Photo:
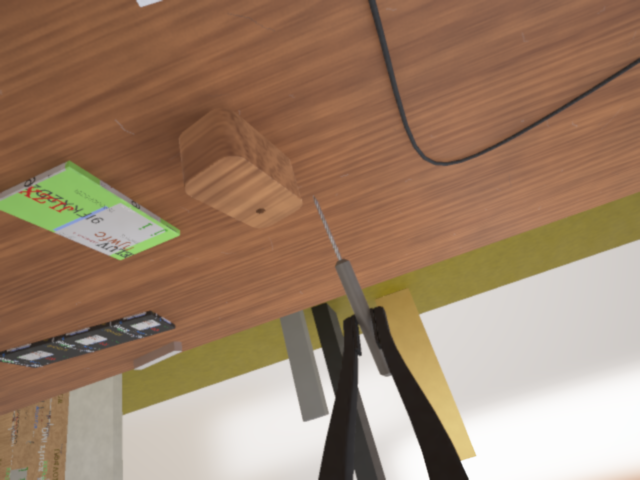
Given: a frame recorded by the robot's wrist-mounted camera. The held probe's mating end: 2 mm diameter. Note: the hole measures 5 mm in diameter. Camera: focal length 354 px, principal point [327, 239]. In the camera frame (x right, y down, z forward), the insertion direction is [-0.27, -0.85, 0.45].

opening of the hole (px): [260, 211]
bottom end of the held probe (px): [313, 195]
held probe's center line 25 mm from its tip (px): [331, 239]
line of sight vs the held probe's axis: 77°
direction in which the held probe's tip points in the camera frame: [-0.39, -0.92, 0.10]
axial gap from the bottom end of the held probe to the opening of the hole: 2.5 mm
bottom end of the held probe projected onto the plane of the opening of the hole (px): [312, 191]
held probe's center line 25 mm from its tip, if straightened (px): [326, 236]
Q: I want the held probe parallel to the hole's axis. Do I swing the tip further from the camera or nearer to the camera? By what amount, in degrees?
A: 20° further
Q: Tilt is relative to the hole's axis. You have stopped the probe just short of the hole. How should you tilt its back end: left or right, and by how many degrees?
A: Left, 7°
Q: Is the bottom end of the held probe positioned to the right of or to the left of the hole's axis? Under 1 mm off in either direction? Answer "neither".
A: right
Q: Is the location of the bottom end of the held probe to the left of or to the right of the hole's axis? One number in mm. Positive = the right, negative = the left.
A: +28.8
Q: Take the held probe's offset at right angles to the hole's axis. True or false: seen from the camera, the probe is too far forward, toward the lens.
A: True
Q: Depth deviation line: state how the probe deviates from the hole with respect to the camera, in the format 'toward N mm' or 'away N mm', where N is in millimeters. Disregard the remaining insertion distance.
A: toward 5.4 mm
